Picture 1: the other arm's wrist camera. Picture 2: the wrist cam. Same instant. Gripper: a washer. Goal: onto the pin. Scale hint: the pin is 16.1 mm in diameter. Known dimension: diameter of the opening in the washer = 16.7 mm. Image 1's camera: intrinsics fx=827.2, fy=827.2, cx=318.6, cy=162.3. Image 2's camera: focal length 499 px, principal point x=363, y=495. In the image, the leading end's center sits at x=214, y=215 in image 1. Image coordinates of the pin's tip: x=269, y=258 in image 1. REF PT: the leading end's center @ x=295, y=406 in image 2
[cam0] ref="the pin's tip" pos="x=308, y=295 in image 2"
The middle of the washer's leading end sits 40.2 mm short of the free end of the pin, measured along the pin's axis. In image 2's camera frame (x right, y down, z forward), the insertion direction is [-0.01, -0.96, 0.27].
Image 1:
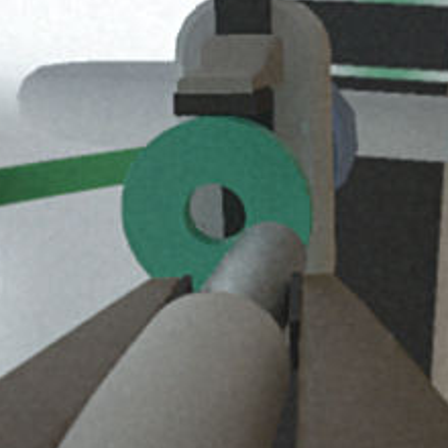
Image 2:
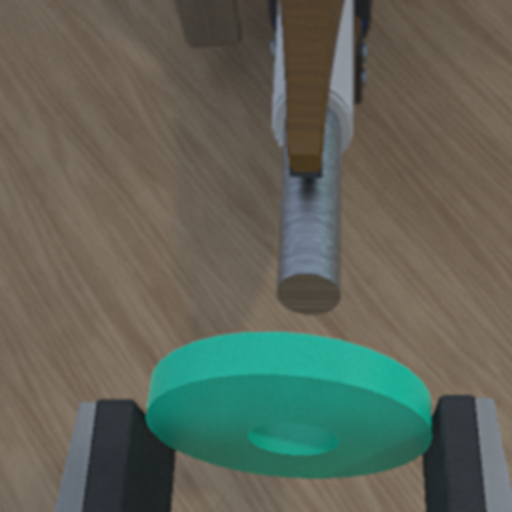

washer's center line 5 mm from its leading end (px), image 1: x=219, y=210
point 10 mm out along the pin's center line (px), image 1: x=275, y=246
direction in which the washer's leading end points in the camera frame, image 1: [-0.11, 0.19, -0.98]
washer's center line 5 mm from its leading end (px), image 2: x=294, y=431
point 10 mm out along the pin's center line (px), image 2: x=308, y=330
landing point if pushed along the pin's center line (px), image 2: x=301, y=232
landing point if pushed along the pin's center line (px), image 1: x=175, y=258
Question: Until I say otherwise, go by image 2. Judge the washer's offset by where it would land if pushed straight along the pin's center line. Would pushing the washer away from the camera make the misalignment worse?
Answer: No
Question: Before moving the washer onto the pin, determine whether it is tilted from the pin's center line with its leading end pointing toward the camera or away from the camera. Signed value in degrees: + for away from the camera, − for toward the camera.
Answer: -1
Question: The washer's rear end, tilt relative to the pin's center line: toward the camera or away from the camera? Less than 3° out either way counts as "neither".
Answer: neither
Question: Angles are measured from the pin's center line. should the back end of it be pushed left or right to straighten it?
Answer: right
